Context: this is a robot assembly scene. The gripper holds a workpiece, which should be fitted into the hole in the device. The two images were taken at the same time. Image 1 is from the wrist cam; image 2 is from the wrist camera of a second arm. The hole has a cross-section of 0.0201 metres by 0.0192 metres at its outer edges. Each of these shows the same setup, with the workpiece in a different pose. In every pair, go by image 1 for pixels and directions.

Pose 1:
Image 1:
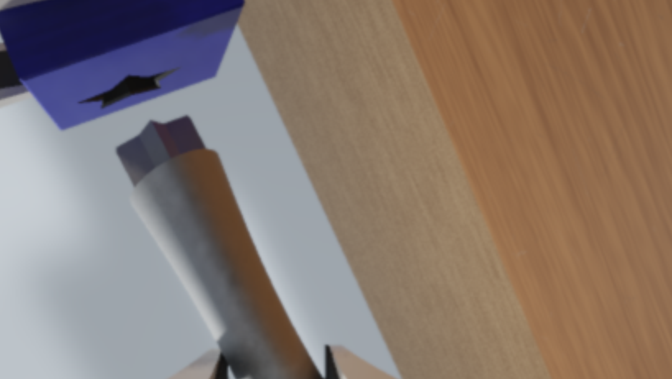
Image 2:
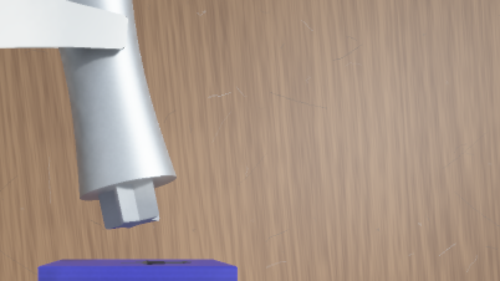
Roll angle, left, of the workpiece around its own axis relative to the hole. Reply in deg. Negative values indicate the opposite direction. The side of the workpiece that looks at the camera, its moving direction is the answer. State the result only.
-3
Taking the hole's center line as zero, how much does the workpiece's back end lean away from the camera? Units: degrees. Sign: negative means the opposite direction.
-12
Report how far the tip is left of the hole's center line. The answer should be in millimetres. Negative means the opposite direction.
-1
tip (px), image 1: (152, 135)
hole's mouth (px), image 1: (130, 88)

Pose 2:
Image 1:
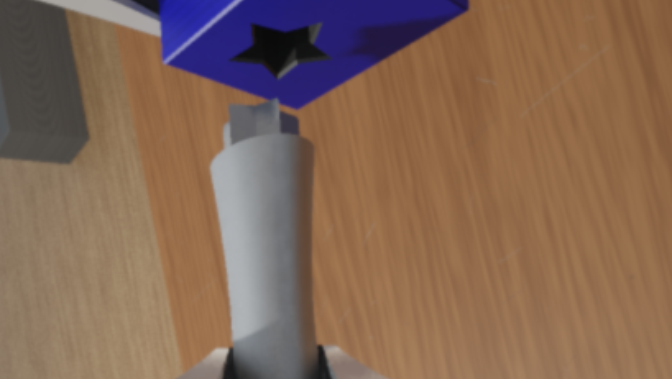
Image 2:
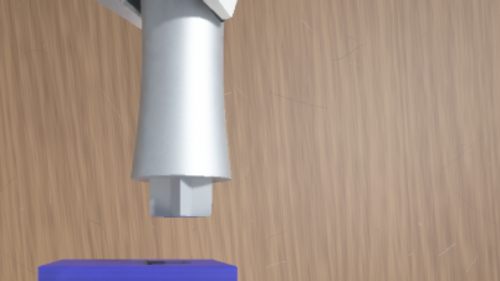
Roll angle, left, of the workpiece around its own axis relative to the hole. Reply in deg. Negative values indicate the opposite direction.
12
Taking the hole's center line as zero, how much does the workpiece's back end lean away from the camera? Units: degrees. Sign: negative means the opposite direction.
0
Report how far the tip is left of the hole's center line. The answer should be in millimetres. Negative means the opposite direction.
6
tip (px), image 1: (258, 115)
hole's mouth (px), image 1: (282, 50)

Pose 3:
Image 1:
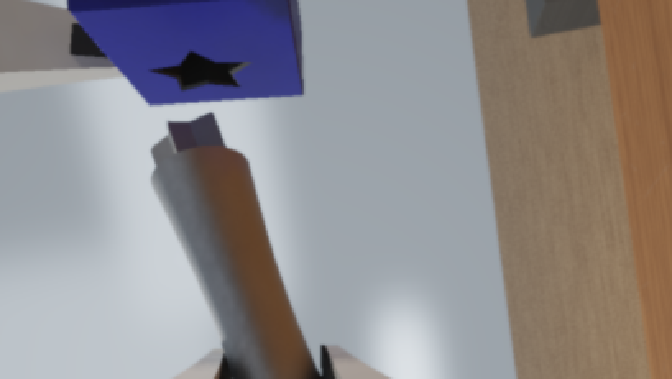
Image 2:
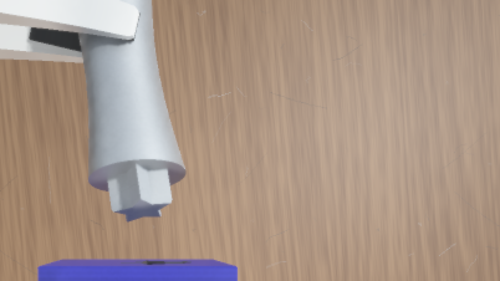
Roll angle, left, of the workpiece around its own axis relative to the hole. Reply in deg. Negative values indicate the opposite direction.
16
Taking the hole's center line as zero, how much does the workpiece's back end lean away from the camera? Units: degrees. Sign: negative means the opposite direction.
-12
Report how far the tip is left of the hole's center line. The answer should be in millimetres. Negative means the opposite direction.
4
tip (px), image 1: (186, 133)
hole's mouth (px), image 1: (202, 73)

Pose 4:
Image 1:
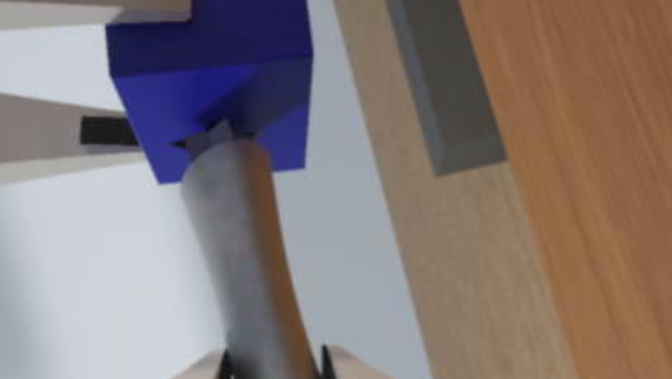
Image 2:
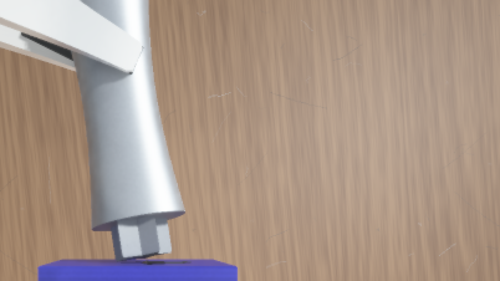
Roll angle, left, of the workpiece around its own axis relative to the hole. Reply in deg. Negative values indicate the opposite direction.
-22
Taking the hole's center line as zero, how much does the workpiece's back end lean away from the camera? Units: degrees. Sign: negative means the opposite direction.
-9
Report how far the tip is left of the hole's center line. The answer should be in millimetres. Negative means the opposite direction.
0
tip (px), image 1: (215, 142)
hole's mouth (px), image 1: (217, 145)

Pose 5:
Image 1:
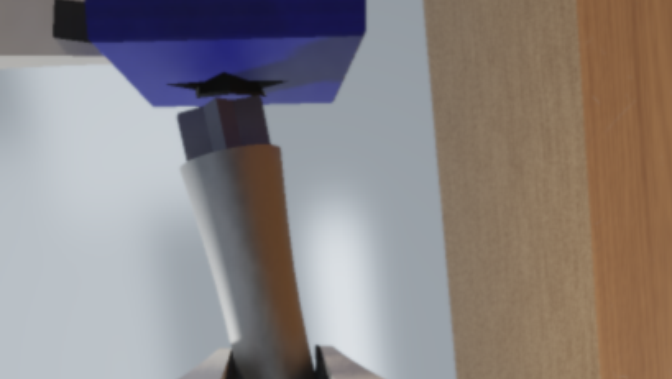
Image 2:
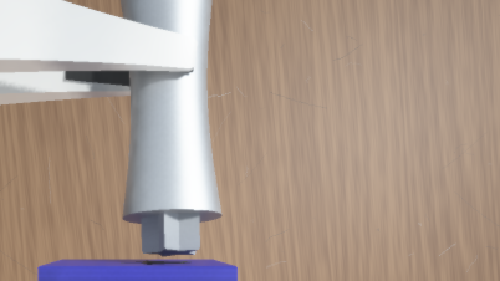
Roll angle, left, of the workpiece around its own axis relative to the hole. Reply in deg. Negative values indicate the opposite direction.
0
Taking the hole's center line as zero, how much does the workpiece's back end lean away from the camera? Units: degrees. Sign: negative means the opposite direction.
-2
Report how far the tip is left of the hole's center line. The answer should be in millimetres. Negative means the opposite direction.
2
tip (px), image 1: (219, 106)
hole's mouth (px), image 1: (228, 87)
